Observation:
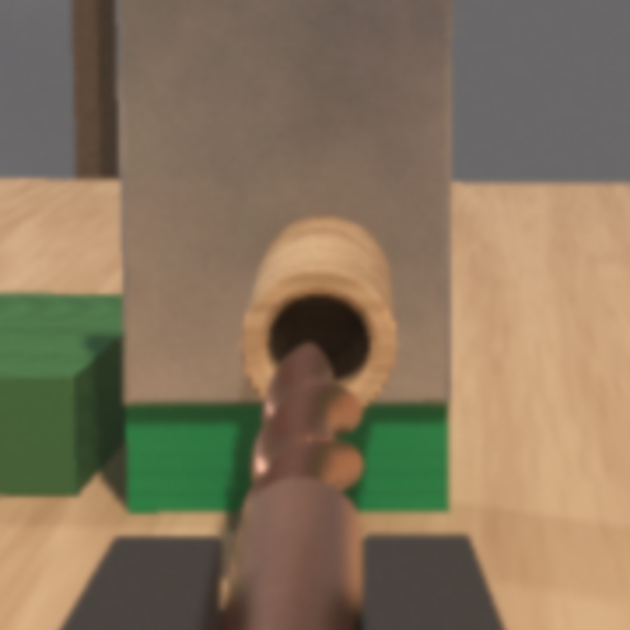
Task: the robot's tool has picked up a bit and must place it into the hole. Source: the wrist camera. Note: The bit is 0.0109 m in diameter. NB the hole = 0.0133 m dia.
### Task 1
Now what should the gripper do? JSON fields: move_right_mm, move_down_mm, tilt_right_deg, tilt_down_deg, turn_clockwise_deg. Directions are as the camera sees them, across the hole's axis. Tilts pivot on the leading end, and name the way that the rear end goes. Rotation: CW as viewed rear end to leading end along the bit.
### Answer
{"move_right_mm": 0.0, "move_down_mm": 0.2, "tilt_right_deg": 0, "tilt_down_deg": 0, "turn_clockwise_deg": 0}
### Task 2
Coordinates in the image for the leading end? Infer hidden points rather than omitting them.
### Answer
(314, 389)
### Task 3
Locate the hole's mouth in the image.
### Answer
(318, 346)
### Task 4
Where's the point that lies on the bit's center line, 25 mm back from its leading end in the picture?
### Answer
(310, 435)
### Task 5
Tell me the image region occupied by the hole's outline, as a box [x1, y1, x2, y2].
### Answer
[266, 295, 370, 396]
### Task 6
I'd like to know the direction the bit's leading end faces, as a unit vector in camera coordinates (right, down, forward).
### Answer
[-0.06, -0.20, 0.98]
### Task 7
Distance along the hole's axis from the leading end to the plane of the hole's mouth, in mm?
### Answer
Can't tell exactly when looking along the axis: probably 7 to 38 mm. A side view would settle it.
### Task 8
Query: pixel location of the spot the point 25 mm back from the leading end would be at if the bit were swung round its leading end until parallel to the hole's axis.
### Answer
(310, 435)
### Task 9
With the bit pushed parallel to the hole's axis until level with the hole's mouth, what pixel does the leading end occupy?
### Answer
(318, 344)
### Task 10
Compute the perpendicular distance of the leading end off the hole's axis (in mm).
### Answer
0.2 mm
